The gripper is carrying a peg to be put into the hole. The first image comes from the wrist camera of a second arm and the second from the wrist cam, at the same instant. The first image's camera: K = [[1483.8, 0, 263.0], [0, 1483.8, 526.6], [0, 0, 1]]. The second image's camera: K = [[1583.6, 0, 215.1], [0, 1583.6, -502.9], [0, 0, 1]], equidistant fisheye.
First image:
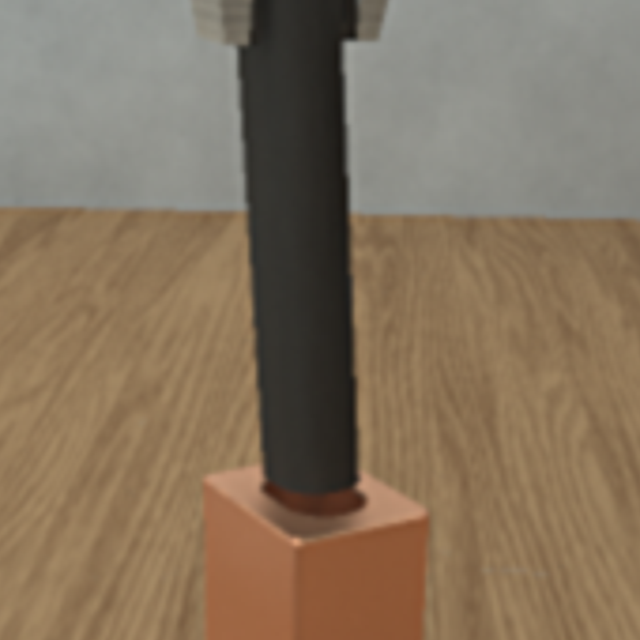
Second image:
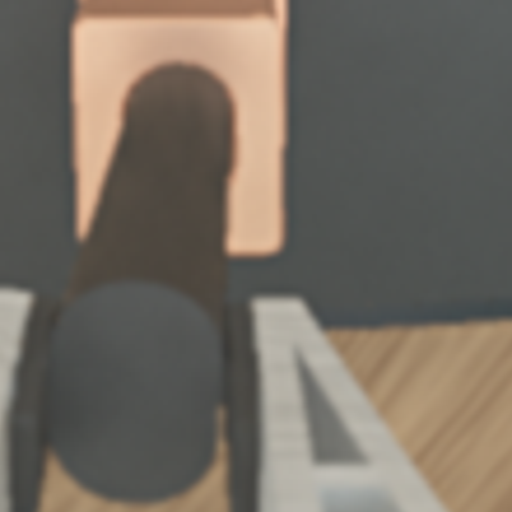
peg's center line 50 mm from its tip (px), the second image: (154, 283)

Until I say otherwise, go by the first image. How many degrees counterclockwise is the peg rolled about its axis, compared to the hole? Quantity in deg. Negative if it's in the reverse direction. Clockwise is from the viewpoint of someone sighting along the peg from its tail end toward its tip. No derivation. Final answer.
-2.5
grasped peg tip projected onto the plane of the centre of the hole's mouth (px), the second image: (179, 132)
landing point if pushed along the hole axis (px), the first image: (310, 490)
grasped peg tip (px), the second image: (179, 138)
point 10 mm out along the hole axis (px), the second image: (177, 169)

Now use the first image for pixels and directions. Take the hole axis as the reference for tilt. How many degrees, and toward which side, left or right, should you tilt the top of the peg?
3.7 degrees, right
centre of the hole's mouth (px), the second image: (179, 140)

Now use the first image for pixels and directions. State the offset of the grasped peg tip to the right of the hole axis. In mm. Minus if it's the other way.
-0.5
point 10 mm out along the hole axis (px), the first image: (314, 432)
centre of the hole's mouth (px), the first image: (313, 493)

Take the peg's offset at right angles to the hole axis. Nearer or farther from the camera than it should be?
farther

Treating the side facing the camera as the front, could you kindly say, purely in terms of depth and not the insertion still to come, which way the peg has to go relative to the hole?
Toward the front
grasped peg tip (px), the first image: (310, 476)

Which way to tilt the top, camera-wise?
Toward the camera.

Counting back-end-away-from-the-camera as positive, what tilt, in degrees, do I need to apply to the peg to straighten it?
-3.4 degrees
